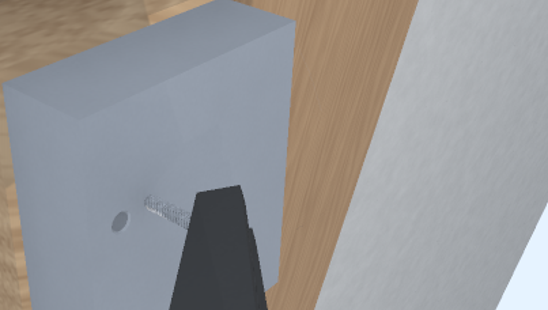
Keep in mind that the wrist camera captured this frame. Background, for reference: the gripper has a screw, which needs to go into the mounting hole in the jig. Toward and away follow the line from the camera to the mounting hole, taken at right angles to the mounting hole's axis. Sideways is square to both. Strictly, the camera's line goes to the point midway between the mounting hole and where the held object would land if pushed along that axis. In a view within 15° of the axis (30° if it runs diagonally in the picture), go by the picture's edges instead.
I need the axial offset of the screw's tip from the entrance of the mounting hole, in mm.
1

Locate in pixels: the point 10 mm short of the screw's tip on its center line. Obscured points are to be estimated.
(178, 216)

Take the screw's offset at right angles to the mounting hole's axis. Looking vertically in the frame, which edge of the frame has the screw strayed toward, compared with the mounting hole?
The top edge

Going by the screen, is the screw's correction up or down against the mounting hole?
The correction is down on the screen.

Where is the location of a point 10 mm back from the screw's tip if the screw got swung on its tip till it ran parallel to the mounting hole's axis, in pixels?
(190, 223)

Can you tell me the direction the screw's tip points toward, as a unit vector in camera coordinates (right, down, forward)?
[-0.57, -0.22, 0.79]

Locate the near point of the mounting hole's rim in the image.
(115, 219)

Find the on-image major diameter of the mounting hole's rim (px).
22

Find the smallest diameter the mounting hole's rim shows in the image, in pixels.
13

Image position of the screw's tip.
(150, 202)

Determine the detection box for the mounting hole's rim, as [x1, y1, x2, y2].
[113, 212, 129, 232]

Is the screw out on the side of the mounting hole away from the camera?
Yes

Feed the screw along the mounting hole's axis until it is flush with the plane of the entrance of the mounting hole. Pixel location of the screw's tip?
(148, 201)

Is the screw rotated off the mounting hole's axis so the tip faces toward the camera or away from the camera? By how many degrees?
20 degrees away

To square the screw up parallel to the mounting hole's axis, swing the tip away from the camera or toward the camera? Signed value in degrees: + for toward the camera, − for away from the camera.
20

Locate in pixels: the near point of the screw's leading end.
(145, 199)
